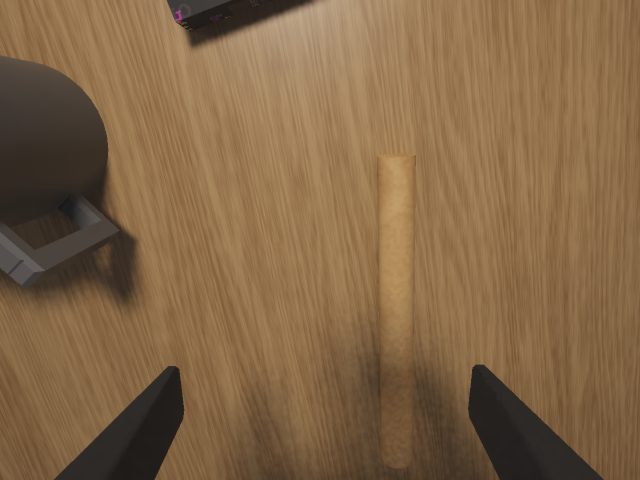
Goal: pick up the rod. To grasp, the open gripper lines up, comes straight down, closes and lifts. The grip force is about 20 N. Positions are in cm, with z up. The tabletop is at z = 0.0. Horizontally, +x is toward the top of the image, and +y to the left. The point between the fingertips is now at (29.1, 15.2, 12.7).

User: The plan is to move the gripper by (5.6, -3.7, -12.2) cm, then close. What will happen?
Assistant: It's held firmly, and lifts cleanly.
